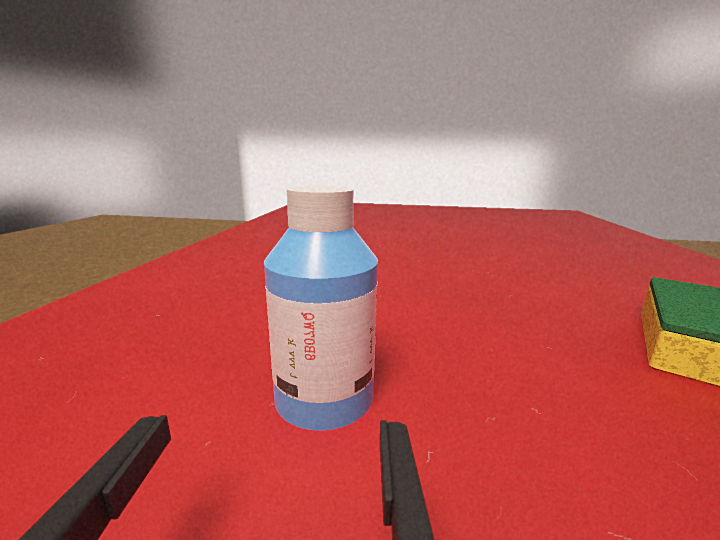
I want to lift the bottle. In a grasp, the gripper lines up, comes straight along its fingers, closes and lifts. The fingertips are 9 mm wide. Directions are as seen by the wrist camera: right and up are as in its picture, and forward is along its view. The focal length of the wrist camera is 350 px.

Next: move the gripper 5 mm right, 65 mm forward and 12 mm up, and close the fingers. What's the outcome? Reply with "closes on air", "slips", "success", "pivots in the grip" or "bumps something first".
success

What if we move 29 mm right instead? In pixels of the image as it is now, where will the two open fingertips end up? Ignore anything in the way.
(272, 426) and (482, 431)

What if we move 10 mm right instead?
(205, 426) and (415, 431)
